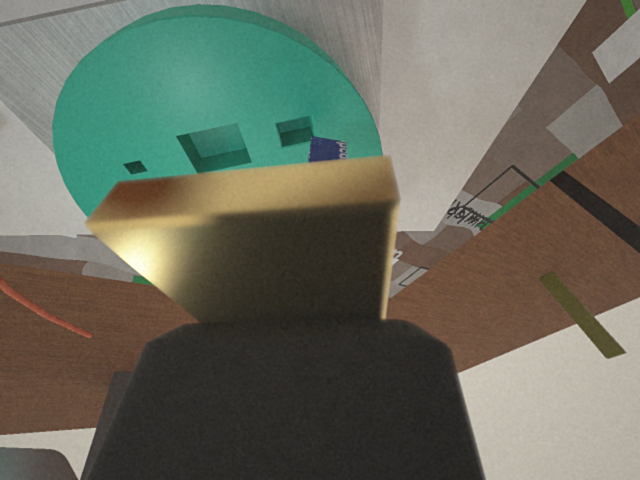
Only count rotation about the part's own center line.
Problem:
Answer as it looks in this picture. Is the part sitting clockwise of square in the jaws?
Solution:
yes
